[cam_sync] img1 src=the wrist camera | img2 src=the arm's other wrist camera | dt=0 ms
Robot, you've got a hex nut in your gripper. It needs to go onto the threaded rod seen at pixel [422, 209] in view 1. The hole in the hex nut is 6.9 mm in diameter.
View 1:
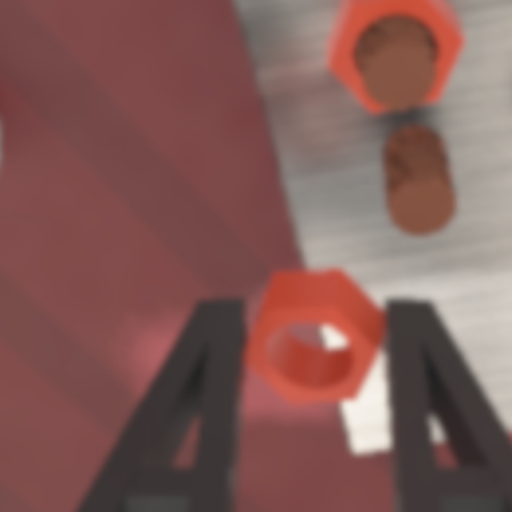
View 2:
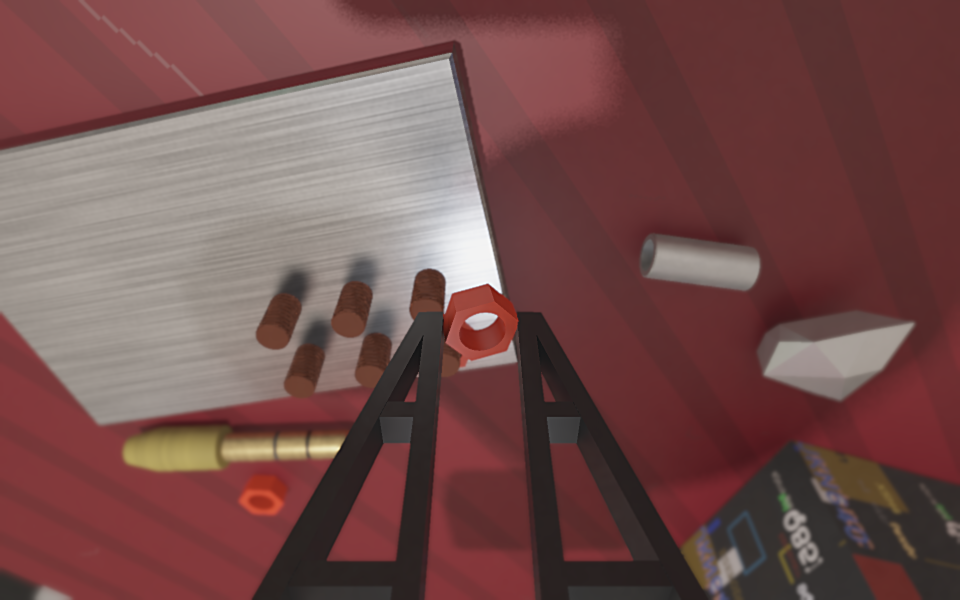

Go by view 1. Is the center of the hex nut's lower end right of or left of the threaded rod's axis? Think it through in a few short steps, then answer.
Leading end at (321, 315), threaded rod at (422, 209)
Gap along the axis ≈ 7.1 mm
Pushed straight on, it lands at (320, 264)
Its miss has a component of 105.2 px left
Scale that way ≈ 11.82 px/mm
Offset = 105.2 / 11.82 = 8.9 mm
So: left

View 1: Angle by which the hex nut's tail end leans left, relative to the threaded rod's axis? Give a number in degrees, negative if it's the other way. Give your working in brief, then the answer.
Leading end at (321, 315)
10 mm back along its center line: (298, 400)
If it were straight, that would be at (321, 399)
The difference has a component of 23.0 px left
At about 13.49 px/mm, that's 23.0 / 13.49 = 1.7 mm
Its tail end leans asin(1.7 / 10) = 10° that way, so its leading end points right
So: 10

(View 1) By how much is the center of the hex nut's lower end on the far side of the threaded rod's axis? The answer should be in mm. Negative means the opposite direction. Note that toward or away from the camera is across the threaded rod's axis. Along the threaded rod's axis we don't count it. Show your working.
View 1: leading end at (321, 315), threaded rod at (422, 209)
View 2: leading end at (476, 311), threaded rod at (426, 312)
Let g be the gap along the axis, d the offset away from view 1's camera, and s the offset to the right in view 1
s ≈ -8.9 mm
In view 1 it looks 7.3 mm out along the axis: 0.55 g + 0.83 d + 0.07 s = 7.3
In view 2 it looks -1.1 mm out along the axis: 0.61 g - 0.77 d + 0.18 s = -1.1
Solving: g = 7.0 mm, d = 4.9 mm
So: 4.9
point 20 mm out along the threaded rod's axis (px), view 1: (444, 367)
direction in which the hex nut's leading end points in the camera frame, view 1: [0.17, -0.60, 0.78]
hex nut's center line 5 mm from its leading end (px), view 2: (482, 331)
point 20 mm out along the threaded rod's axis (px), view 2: (416, 400)
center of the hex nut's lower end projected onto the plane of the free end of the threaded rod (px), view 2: (476, 284)

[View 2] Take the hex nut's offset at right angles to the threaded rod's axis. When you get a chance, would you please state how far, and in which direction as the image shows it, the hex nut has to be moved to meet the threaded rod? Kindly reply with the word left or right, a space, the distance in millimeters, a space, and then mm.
left 7.9 mm

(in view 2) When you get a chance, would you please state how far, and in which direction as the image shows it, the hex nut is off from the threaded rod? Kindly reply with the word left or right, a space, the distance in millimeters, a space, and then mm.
right 7.9 mm

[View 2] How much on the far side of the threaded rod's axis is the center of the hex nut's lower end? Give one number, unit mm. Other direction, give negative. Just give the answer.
-6.3
